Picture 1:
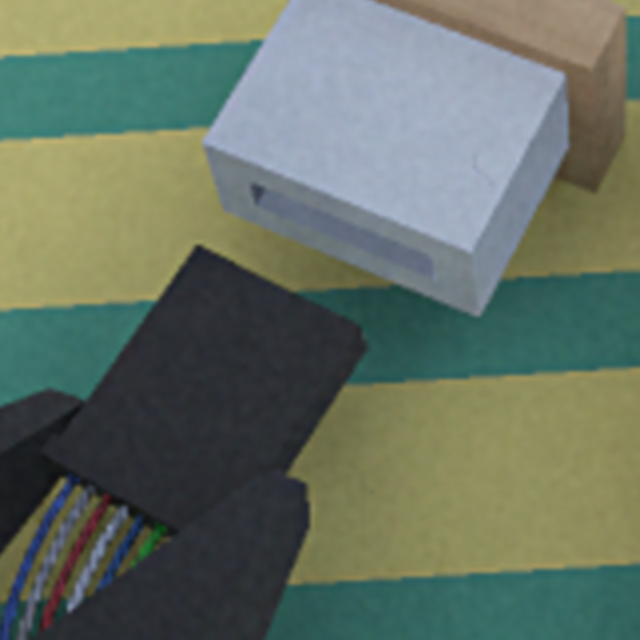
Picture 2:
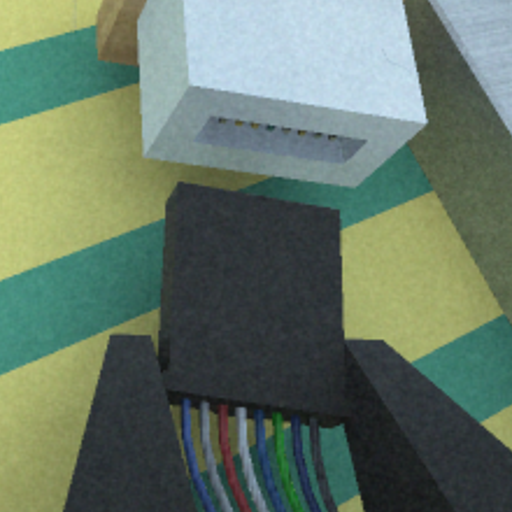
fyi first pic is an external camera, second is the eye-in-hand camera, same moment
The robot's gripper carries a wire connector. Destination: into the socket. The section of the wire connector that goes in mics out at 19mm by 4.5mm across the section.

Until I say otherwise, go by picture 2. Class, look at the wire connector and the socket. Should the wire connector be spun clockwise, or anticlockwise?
clockwise
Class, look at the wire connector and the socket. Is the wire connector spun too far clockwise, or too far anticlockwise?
anticlockwise
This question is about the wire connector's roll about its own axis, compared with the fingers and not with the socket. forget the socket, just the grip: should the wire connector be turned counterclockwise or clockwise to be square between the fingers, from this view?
counterclockwise
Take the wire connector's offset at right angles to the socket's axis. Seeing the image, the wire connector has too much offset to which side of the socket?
The left
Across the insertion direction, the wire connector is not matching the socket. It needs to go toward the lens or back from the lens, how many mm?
Toward the lens, 0.8 mm.
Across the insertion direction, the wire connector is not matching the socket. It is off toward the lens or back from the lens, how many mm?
Back from the lens, 0.8 mm.
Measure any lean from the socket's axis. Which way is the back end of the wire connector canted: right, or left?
It's canted left.
